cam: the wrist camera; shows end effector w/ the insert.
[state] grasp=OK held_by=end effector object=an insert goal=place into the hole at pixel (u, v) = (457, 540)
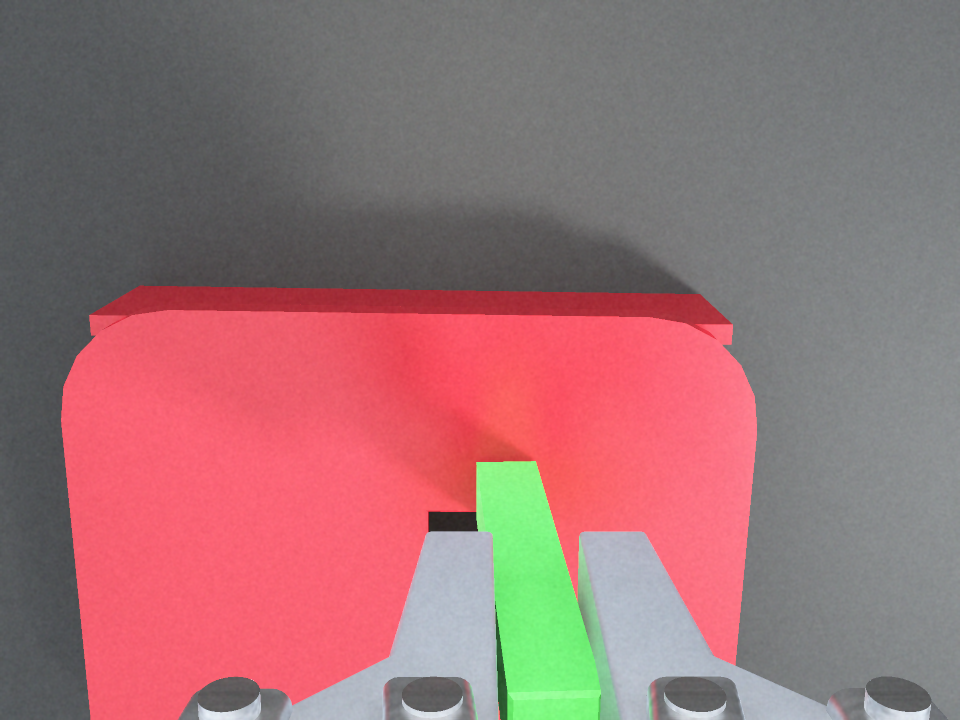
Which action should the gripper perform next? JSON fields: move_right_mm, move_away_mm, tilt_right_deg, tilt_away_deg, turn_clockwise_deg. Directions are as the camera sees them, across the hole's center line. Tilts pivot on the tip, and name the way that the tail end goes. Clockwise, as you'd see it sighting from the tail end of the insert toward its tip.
{"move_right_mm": -7.2, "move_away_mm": 8.4, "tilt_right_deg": -3, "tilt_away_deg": 0, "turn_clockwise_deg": 1}
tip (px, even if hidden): [505, 488]
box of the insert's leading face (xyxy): [479, 463, 532, 512]
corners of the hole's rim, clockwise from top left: [427, 512], [487, 513], [486, 567], [427, 567]
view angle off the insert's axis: 23 deg
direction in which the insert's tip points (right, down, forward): [-0.05, -0.26, 0.96]
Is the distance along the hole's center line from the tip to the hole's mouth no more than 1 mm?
yes
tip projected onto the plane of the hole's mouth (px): [505, 487]
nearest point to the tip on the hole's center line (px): [457, 541]
